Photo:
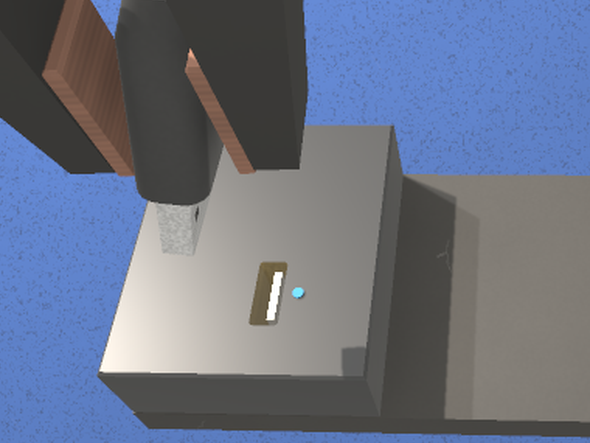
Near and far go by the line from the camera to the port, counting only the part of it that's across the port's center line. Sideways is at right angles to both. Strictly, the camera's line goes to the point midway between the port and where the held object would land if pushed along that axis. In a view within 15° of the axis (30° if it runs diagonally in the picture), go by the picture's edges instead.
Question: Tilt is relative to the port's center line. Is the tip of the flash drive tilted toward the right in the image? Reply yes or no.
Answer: no
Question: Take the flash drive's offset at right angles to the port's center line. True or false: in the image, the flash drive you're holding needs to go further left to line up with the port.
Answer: False
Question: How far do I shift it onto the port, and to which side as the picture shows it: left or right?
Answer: 6 mm to the right
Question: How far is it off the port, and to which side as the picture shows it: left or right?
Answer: 6 mm to the left
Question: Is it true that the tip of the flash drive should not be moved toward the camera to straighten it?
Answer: Yes
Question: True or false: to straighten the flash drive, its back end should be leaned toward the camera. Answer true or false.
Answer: true
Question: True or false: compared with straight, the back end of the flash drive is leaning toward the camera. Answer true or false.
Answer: false
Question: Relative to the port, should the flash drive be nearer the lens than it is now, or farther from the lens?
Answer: Farther
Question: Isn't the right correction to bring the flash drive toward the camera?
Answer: No
